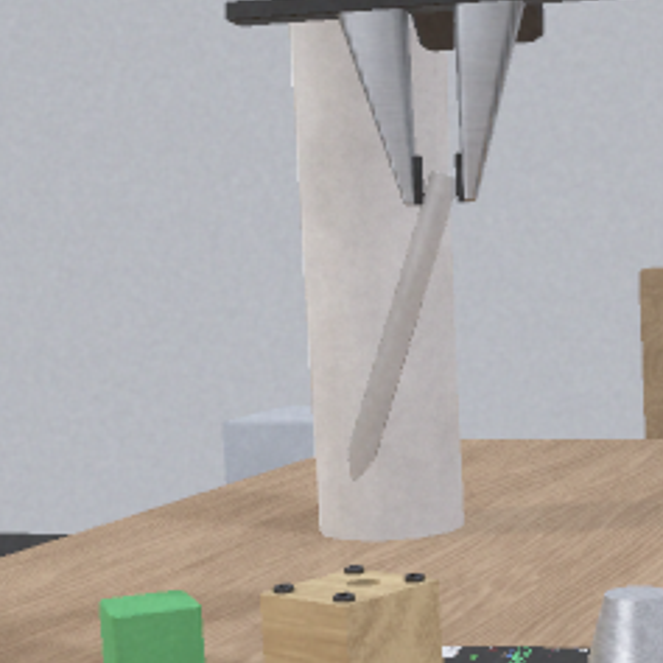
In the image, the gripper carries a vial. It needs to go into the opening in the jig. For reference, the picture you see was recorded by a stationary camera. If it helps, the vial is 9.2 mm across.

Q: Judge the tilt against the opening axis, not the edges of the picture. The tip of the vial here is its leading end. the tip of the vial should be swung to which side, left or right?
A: right
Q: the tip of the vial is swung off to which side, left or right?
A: left
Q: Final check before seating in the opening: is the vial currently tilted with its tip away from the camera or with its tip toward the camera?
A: It is tilted with its tip 4° away from the camera.
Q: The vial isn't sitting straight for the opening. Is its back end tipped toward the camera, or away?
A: Toward
